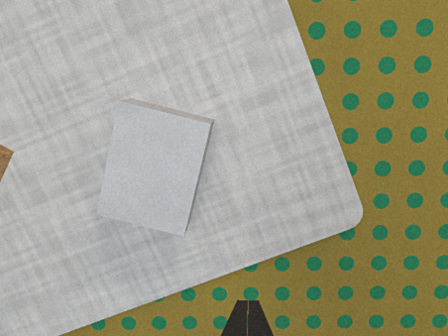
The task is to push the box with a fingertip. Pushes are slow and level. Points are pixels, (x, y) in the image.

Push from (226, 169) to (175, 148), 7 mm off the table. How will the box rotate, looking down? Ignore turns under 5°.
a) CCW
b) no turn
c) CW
a

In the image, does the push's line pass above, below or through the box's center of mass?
Above it

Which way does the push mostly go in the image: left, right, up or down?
left
